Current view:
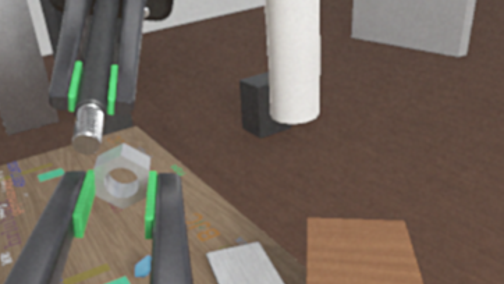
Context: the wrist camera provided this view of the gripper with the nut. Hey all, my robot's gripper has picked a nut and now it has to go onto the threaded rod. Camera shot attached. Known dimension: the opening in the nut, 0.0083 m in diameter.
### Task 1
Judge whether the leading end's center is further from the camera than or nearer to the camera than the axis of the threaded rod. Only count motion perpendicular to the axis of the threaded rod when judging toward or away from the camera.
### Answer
nearer
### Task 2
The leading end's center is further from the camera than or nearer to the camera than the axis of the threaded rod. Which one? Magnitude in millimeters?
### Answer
nearer, 2.7 mm
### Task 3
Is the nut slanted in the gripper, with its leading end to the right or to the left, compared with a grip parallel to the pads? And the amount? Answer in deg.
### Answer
0°
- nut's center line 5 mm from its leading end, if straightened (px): [123, 183]
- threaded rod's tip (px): [86, 144]
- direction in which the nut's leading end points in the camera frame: [0.01, -0.49, 0.87]
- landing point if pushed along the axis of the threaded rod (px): [125, 141]
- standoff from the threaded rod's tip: 11.5 mm
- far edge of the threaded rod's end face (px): [85, 155]
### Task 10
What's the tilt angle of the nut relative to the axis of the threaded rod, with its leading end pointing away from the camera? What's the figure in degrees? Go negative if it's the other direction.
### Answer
13
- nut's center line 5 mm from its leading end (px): [122, 179]
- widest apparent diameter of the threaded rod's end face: 29 px
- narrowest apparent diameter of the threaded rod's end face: 22 px
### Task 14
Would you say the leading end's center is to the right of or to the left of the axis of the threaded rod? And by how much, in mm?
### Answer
right, 10.5 mm
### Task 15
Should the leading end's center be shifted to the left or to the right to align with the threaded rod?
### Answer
left
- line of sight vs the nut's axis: 29°
